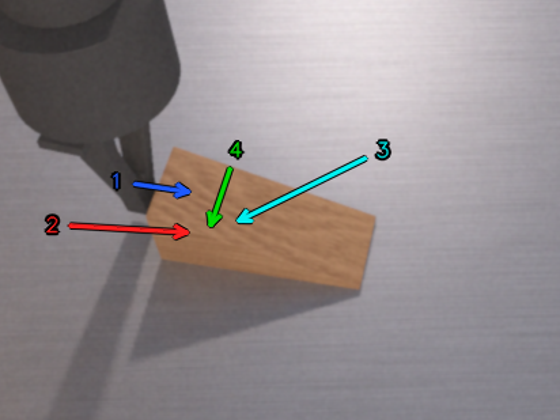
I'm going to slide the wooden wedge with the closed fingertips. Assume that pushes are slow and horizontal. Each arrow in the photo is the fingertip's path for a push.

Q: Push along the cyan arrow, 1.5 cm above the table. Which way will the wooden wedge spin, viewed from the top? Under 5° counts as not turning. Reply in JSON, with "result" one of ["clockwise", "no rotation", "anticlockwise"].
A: {"result": "clockwise"}
